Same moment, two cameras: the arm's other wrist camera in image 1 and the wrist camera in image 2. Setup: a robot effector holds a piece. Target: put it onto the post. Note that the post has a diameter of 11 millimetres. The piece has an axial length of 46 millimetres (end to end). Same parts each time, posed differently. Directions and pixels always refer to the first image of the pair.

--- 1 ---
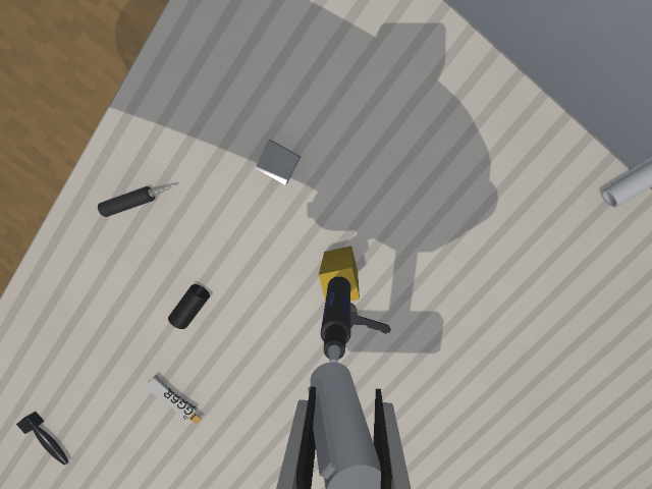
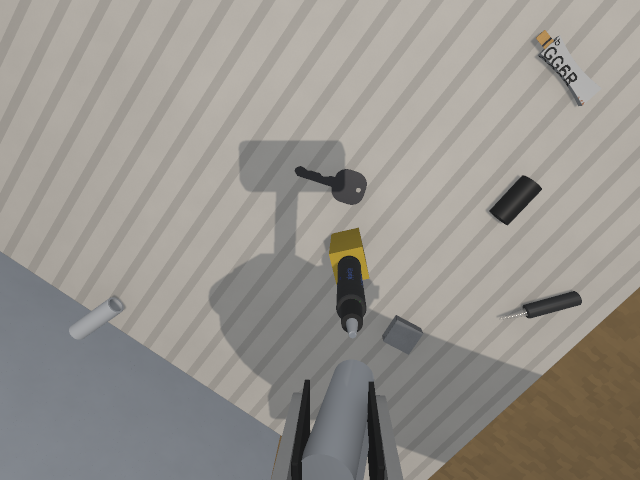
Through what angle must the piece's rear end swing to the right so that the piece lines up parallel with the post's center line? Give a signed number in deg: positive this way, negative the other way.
-11

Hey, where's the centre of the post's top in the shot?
[333, 362]

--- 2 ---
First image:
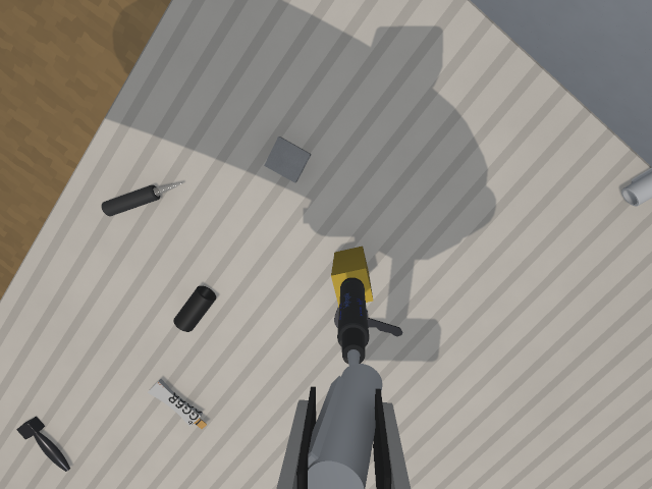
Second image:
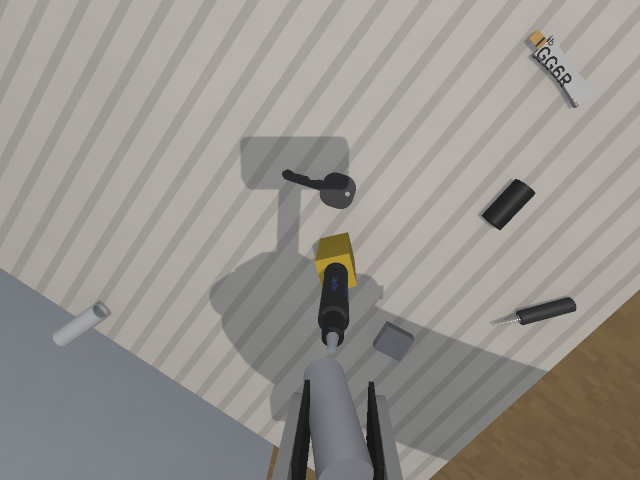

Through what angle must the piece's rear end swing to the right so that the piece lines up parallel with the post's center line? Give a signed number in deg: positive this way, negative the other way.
10

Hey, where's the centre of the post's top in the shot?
[353, 368]

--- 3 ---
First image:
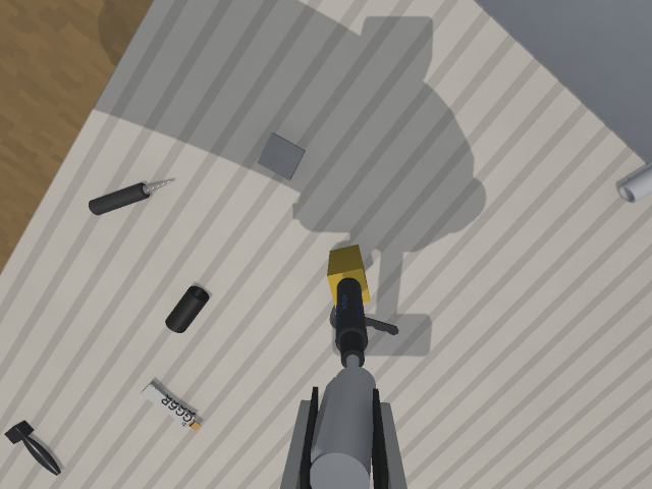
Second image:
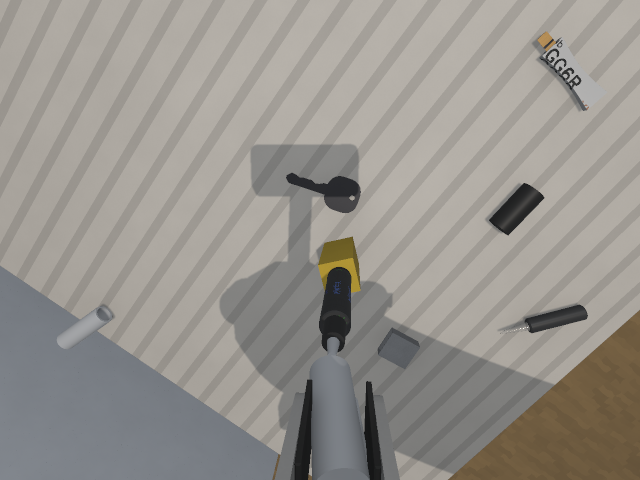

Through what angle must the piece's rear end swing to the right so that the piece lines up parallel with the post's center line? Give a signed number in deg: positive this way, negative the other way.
7

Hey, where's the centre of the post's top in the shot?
[353, 374]

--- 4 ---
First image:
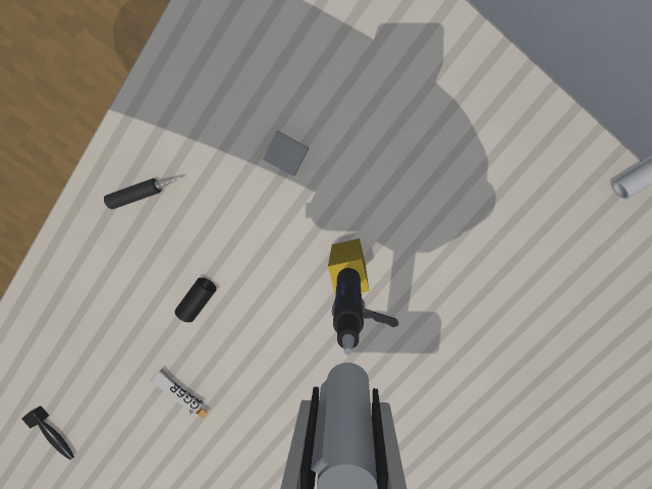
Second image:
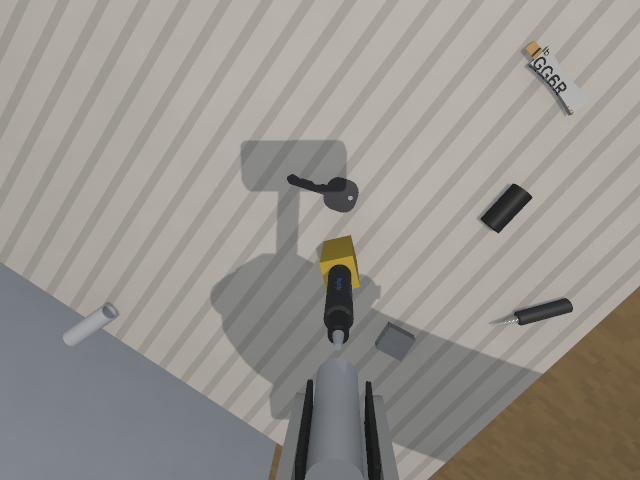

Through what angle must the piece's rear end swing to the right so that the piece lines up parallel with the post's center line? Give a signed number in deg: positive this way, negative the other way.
0

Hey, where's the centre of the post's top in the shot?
[348, 351]
